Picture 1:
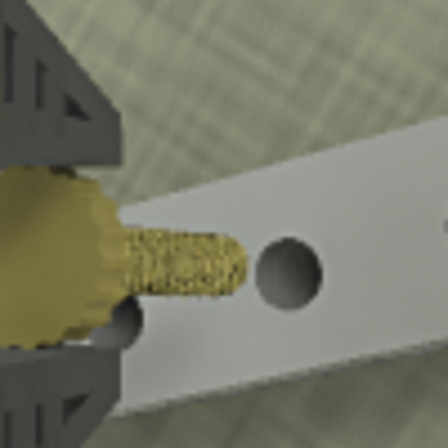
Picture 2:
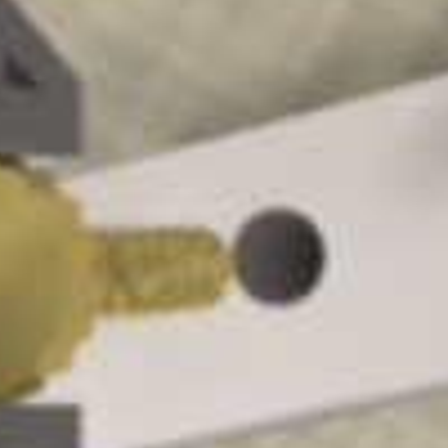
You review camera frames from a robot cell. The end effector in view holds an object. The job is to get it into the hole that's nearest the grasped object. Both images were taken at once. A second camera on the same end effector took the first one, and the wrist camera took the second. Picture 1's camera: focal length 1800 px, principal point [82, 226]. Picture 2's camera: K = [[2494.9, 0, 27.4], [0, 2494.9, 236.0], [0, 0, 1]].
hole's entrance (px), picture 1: [288, 274]
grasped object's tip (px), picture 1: [221, 265]
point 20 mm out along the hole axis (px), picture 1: [200, 275]
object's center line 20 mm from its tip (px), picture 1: [119, 260]
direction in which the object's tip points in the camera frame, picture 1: [0.49, 0.04, 0.87]
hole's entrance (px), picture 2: [278, 257]
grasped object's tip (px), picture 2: [194, 268]
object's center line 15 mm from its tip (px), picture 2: [104, 272]
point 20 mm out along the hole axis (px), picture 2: [175, 254]
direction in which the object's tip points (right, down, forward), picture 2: [0.43, -0.01, 0.90]
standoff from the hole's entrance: 16.0 mm
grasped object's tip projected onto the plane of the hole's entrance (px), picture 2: [275, 269]
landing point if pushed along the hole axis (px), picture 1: [290, 265]

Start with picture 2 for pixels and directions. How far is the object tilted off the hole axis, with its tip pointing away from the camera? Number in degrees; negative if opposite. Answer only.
0

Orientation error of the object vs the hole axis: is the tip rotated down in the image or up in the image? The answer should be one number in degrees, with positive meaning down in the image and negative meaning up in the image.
-1

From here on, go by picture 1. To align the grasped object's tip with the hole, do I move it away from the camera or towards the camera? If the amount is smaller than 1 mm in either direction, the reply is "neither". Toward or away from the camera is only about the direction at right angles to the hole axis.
neither
